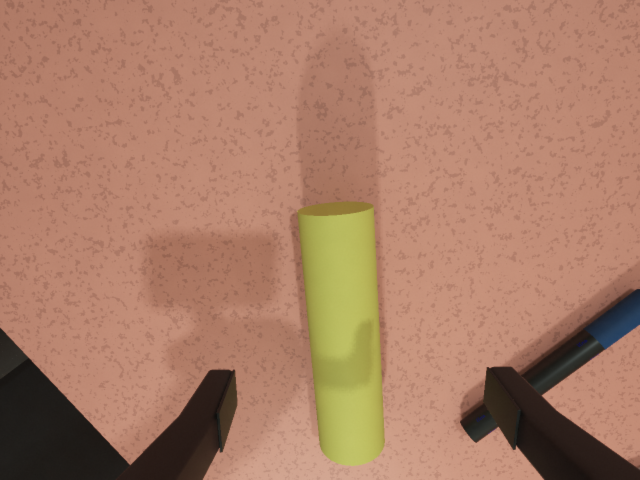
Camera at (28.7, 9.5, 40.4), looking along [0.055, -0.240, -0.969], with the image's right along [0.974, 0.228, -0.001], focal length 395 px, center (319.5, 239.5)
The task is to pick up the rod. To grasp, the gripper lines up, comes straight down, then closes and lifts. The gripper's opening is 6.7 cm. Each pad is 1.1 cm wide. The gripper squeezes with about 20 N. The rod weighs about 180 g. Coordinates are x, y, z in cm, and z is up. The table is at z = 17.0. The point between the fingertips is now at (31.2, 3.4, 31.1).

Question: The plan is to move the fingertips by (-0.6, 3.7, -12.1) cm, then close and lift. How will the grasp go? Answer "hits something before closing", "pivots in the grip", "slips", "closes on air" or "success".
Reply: closes on air

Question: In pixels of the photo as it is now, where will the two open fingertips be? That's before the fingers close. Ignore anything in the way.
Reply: (283, 191) and (406, 190)

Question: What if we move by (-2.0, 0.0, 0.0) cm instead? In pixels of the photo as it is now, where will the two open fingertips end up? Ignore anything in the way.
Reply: (162, 372) and (413, 369)

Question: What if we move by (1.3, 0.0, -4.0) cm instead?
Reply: (292, 328) and (473, 326)

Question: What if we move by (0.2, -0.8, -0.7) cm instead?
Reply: (244, 396) and (473, 393)

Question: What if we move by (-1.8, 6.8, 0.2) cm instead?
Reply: (207, 114) and (509, 110)
